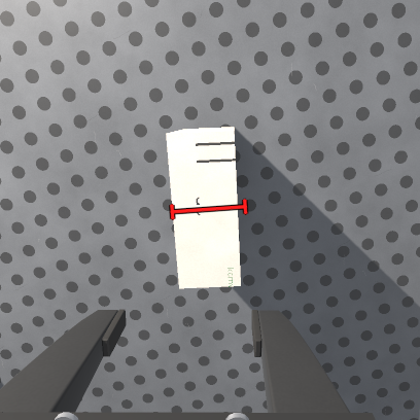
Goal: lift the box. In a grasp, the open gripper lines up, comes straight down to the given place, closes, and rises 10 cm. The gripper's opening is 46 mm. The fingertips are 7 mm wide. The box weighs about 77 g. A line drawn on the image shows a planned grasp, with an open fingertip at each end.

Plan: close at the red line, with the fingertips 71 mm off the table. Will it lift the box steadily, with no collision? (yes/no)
yes
